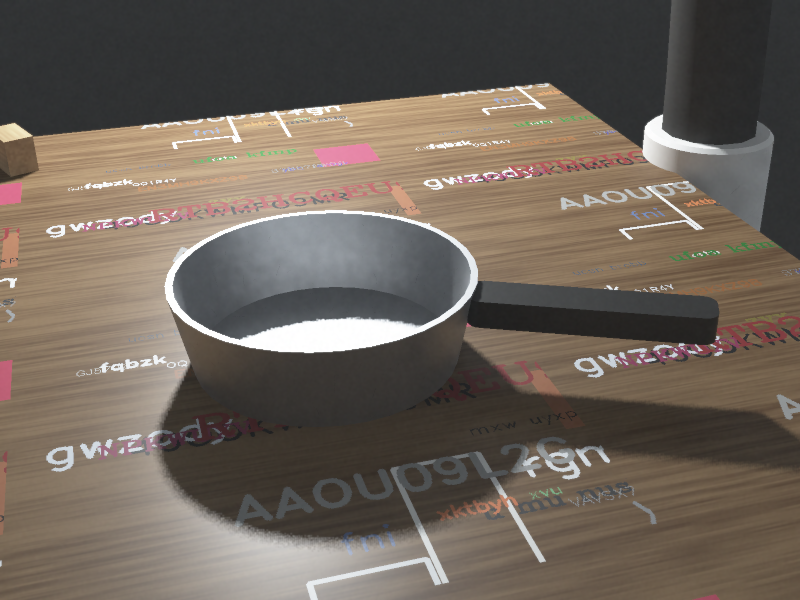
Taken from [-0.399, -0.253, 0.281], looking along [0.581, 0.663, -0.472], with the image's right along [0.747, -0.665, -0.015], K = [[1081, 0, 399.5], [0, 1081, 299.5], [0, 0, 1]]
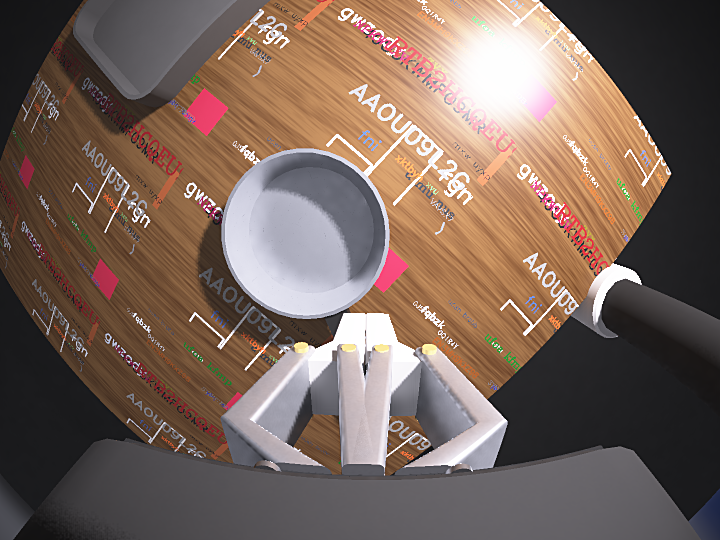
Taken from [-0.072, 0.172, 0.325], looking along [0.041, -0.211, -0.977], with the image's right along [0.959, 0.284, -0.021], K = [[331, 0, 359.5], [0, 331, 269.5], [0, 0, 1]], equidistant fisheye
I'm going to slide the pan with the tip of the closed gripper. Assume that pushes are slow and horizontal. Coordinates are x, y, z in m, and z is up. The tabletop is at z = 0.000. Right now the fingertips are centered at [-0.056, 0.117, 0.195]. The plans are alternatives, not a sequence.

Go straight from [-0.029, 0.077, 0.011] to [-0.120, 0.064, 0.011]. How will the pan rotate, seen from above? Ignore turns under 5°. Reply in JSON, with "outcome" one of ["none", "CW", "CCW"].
{"outcome": "CW"}

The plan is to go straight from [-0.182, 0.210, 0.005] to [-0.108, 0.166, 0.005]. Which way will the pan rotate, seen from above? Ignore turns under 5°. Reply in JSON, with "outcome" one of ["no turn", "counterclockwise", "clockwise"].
{"outcome": "clockwise"}

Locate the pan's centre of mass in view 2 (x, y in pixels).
[310, 240]

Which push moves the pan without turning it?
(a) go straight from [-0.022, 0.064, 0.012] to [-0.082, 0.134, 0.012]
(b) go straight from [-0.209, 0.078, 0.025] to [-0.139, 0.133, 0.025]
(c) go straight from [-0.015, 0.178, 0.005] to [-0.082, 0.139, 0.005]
(c)

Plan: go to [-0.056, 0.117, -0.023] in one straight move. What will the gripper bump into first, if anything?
The pan

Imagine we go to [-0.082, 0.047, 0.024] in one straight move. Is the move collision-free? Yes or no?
No
